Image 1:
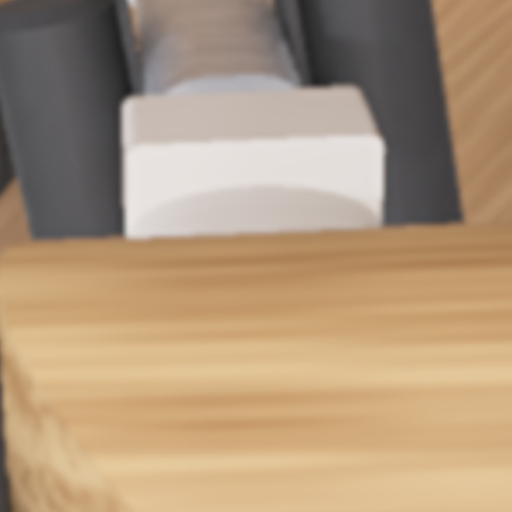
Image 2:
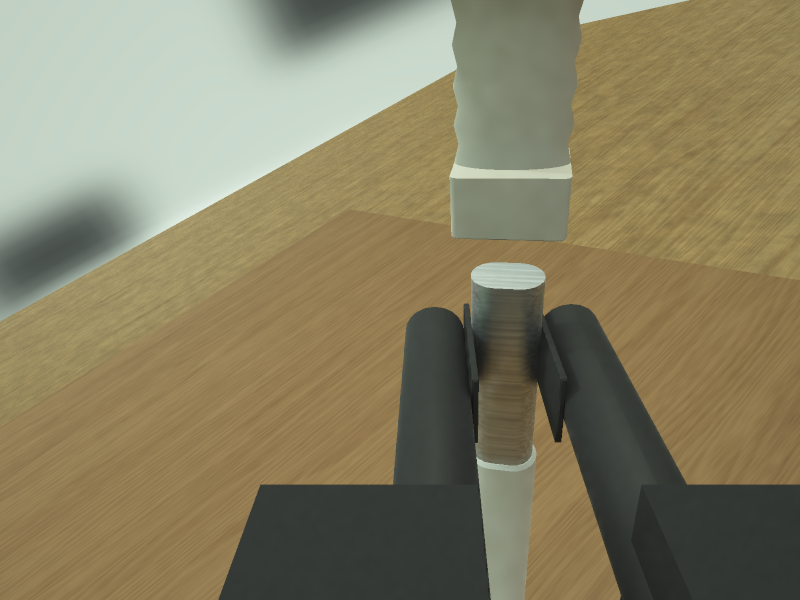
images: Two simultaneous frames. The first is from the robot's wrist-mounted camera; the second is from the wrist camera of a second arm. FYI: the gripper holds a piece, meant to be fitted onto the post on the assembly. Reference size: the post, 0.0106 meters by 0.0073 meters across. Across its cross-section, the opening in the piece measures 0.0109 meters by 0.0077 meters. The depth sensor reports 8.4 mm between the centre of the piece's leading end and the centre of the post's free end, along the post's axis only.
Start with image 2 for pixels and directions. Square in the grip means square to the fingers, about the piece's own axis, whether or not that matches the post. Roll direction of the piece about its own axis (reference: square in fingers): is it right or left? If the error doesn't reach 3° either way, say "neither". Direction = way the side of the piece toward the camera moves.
neither
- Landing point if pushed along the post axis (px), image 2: (507, 275)
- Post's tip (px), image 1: (230, 128)
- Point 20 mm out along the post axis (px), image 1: (259, 254)
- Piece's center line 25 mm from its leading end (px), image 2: (516, 18)
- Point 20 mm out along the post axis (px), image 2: (512, 137)
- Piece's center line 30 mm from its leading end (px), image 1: (295, 411)
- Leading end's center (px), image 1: (241, 175)
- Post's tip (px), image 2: (507, 275)
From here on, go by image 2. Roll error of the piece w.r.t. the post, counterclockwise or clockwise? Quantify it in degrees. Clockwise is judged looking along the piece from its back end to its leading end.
0°
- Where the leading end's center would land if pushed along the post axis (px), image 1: (230, 127)
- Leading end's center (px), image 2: (509, 221)
